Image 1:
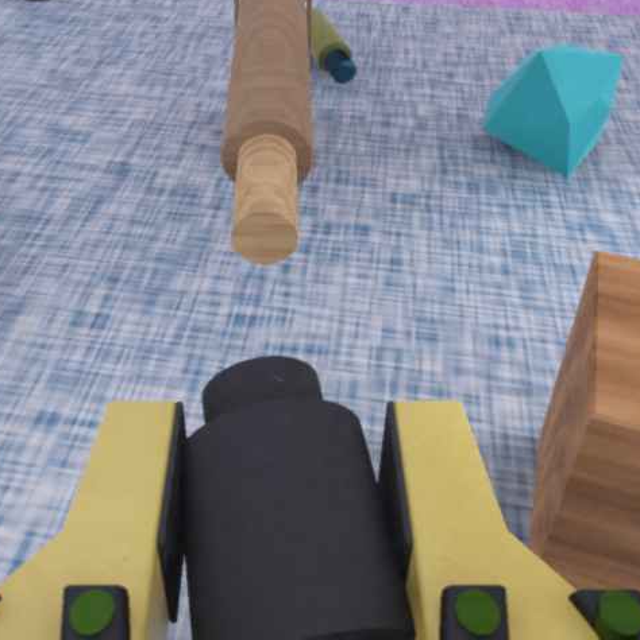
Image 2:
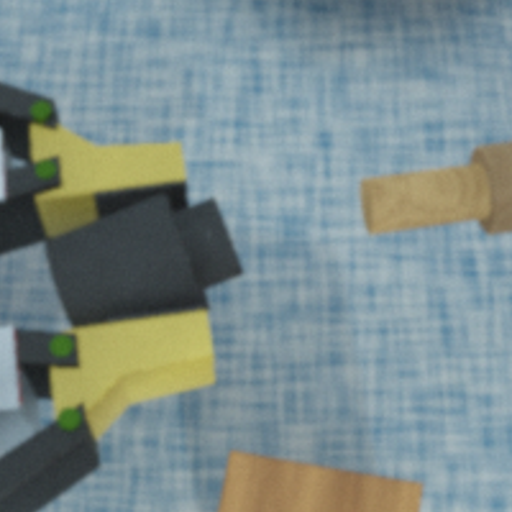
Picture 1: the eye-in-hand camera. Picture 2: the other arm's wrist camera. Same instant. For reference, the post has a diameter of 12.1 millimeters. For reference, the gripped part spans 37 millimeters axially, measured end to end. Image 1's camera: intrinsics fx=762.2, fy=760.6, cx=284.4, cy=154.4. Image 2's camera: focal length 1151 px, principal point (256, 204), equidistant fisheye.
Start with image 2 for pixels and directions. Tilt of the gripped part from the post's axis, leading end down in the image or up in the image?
up

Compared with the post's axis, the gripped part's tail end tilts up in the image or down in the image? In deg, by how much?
13.5° down

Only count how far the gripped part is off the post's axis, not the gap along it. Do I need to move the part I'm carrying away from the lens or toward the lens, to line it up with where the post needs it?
I need to move it toward the lens.

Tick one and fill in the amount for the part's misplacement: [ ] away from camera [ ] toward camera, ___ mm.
Away from camera, 4 mm

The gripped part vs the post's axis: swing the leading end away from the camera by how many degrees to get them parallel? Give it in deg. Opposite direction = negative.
3.8

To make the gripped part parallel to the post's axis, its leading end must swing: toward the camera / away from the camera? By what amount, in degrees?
3.8° away
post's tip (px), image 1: (264, 238)
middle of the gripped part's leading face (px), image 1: (260, 388)
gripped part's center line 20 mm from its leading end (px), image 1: (284, 522)
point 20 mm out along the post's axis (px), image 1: (261, 320)
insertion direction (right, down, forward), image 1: [0.00, -0.56, 0.83]
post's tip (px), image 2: (366, 206)
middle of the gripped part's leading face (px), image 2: (229, 235)
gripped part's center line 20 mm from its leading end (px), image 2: (142, 269)
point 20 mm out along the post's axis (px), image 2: (273, 219)
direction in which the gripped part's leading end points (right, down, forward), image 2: [0.93, -0.36, 0.02]
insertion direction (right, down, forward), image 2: [0.99, -0.13, 0.09]
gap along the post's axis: 29 mm
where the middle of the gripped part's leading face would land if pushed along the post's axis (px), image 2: (363, 216)
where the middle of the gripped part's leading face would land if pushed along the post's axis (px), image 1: (264, 259)

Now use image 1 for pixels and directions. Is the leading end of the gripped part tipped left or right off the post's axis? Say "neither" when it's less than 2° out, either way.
left

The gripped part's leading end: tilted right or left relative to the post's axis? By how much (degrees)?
10.8° left
